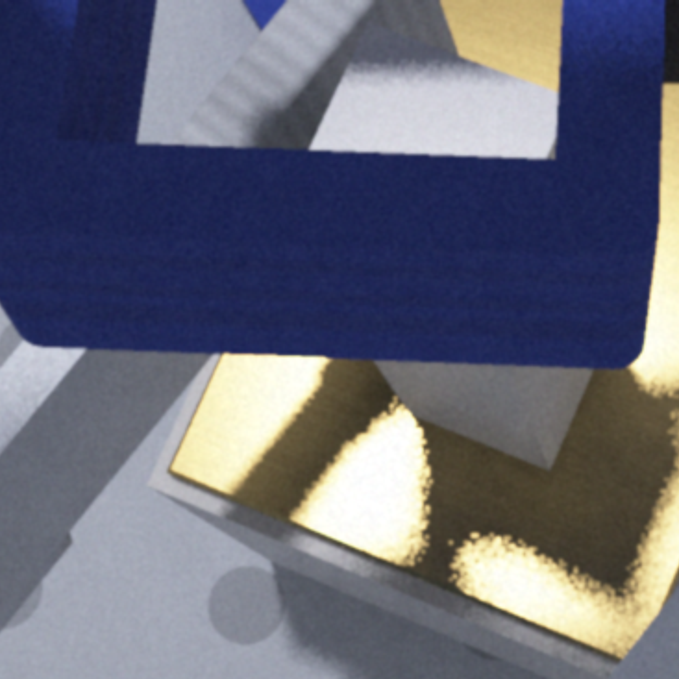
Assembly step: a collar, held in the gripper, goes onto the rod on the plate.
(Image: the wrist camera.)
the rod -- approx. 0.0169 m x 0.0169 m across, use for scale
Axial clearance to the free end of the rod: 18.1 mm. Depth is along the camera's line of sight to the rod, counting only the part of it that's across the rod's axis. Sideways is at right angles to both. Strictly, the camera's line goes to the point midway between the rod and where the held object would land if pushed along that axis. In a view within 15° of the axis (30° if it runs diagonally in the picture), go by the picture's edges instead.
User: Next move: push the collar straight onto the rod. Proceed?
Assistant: Not yet. Tilt the collar's rear end 8° left and 8° closer to the camera, pivoting on its leading end. Twist it 21° clockwise, as seen from its rear end. Then slide it straight on.
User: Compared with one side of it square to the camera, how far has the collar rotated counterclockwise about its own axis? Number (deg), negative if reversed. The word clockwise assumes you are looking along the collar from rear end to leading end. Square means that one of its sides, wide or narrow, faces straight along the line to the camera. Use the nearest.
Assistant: -13
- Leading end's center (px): (353, 90)
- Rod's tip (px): (424, 159)
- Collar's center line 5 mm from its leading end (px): (345, 43)
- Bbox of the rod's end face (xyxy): [276, 21, 572, 300]
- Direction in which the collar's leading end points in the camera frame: [-0.01, 0.34, 0.94]
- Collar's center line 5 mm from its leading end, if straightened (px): (338, 56)
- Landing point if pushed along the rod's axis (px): (400, 192)
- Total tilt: 11°
